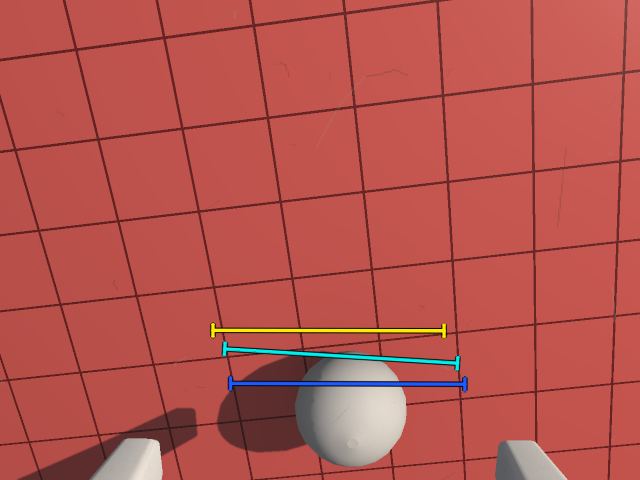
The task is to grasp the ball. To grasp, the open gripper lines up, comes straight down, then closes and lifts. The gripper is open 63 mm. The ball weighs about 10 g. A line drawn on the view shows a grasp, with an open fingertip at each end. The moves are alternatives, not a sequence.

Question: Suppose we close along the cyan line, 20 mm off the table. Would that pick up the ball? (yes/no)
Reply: no

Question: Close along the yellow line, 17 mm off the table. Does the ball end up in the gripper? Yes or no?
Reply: No

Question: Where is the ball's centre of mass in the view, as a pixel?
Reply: [350, 407]
